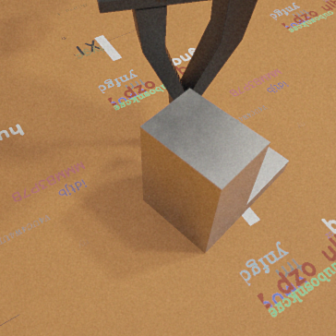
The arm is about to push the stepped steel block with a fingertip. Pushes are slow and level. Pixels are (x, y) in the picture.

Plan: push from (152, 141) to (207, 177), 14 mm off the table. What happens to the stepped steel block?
It slides, and turns clockwise by about 35° (seen from above).
